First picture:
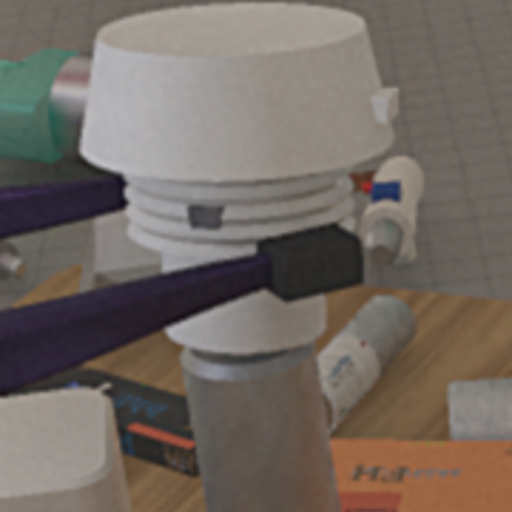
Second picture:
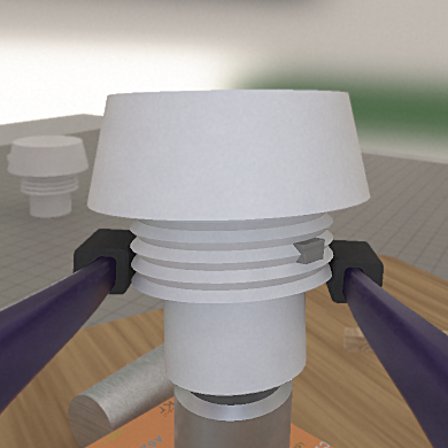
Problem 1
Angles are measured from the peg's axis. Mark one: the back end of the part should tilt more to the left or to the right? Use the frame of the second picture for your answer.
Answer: right
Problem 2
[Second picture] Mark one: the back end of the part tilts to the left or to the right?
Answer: left
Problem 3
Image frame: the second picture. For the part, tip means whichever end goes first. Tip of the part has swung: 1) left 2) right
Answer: 2
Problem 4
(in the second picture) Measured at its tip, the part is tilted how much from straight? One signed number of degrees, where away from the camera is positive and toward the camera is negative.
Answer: -8°
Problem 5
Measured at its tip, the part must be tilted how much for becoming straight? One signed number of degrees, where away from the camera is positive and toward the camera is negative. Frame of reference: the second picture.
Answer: +8°
